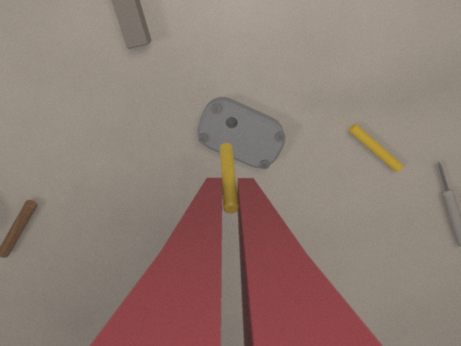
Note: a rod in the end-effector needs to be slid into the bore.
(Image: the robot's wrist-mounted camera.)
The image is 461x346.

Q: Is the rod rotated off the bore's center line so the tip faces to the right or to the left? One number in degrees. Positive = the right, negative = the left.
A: -5
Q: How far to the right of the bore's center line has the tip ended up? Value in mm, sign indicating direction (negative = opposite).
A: -2.4
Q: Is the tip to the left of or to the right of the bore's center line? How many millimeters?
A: Left, 2.4 mm
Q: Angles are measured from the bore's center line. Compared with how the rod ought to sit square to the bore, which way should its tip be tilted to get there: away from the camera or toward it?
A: Away from the camera
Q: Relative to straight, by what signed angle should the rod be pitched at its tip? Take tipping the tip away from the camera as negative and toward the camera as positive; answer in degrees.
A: -14°
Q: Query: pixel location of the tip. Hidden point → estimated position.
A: (226, 147)
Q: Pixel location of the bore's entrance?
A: (231, 122)
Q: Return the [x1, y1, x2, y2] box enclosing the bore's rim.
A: [225, 117, 237, 128]
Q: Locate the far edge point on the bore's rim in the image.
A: (231, 128)
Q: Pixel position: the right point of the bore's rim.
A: (237, 123)
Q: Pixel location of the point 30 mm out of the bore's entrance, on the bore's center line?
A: (231, 142)
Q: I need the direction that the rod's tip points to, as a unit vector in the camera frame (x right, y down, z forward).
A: [-0.06, -0.64, 0.77]
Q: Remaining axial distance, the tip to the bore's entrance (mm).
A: 36.3 mm
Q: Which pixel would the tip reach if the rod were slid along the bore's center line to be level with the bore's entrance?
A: (227, 123)
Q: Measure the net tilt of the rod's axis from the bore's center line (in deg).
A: 15°
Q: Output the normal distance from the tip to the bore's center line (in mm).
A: 2.4 mm
